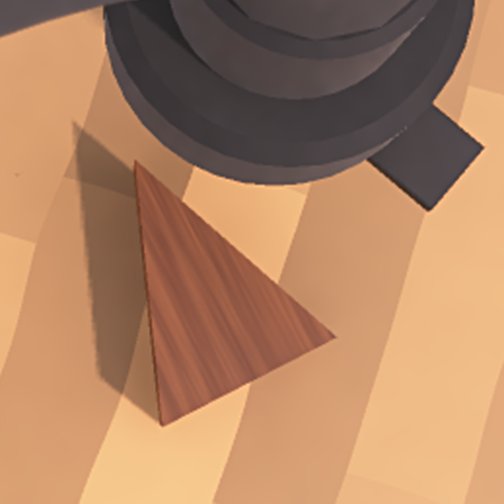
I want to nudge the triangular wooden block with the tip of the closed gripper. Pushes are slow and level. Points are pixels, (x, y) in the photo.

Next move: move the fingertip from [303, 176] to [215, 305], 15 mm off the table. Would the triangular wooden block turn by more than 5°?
No

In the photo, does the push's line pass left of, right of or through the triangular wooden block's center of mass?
Through it

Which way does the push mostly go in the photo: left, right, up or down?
down
